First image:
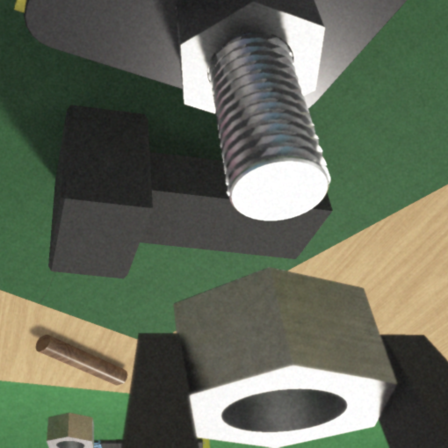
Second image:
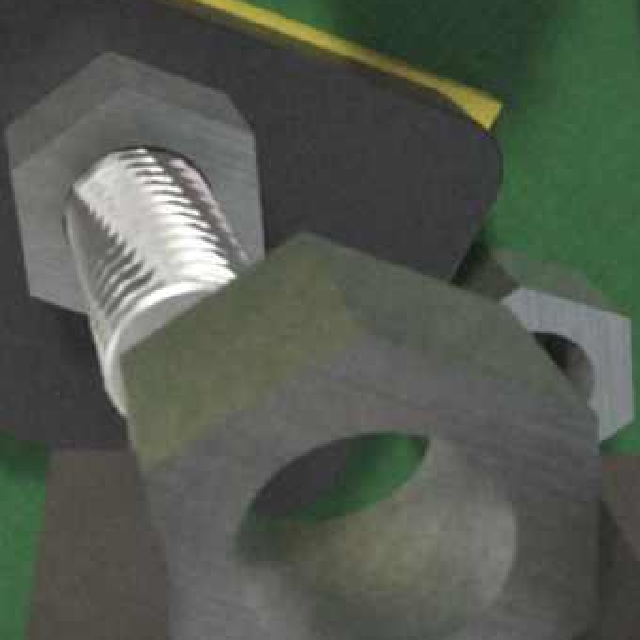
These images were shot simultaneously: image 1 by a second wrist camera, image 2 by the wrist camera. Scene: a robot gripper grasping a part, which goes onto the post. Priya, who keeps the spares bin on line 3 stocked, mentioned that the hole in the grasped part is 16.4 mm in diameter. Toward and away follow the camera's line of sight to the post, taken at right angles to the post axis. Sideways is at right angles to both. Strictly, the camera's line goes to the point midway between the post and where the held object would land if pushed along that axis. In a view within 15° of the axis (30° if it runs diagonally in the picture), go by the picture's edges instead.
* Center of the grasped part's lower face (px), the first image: (263, 319)
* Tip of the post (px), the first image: (279, 192)
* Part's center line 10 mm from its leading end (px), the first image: (277, 385)
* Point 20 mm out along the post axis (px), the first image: (304, 304)
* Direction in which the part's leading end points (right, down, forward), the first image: [0.00, -0.76, 0.65]
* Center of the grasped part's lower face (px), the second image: (316, 422)
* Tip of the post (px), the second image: (196, 365)
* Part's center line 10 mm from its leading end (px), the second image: (356, 512)
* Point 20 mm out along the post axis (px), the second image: (252, 512)
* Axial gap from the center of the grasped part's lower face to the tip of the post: 18.9 mm
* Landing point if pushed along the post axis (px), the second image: (251, 295)
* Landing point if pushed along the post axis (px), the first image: (245, 217)

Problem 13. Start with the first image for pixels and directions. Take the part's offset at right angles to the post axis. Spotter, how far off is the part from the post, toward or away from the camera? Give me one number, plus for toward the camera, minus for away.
-4.9 mm

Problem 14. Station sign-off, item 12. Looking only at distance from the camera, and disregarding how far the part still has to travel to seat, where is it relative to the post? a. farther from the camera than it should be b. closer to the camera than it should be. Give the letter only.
a

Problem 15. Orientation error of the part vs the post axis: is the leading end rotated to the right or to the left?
Left

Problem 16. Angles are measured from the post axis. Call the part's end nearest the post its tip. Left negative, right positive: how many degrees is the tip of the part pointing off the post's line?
-2°

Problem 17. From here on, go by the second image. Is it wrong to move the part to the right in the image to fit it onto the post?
Yes
